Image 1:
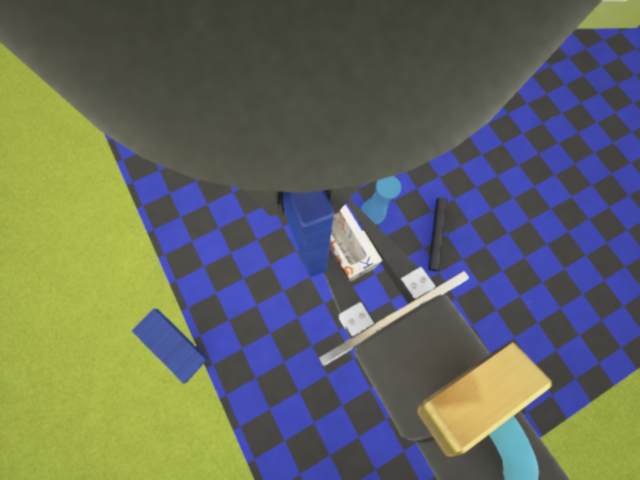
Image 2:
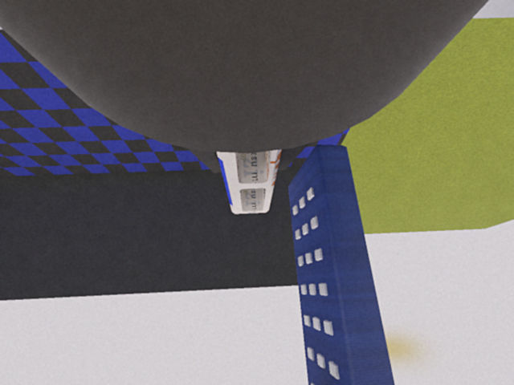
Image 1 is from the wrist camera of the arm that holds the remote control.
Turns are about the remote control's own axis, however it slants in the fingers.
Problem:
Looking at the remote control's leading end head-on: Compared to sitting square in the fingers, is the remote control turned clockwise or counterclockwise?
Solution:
clockwise
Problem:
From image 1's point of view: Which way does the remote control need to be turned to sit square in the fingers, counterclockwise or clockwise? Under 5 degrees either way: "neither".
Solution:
clockwise
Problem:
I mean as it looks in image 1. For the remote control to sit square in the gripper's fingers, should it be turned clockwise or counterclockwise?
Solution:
clockwise
